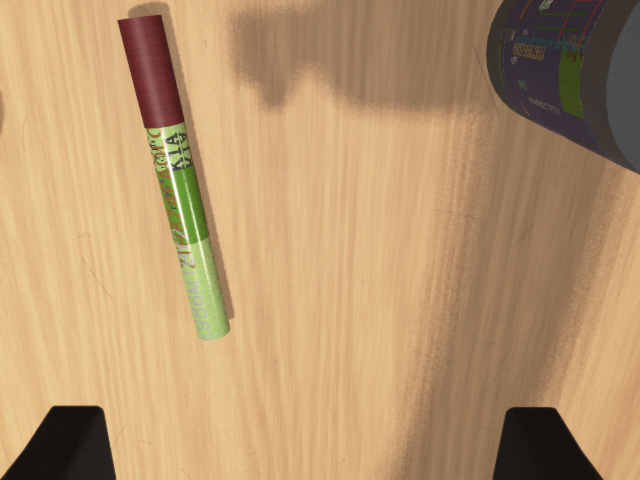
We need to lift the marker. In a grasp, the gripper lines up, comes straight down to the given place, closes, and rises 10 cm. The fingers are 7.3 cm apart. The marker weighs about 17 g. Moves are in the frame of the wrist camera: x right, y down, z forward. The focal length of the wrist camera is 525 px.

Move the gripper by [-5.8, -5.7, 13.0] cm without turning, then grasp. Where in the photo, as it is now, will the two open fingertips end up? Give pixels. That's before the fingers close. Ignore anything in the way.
[98, 196] and [265, 198]

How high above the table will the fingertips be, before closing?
0.4 cm

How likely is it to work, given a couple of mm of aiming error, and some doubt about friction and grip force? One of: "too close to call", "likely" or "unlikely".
likely

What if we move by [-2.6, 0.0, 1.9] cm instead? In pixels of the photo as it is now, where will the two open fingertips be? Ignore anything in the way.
[27, 411] and [354, 412]

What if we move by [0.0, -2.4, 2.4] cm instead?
[154, 299] and [465, 301]
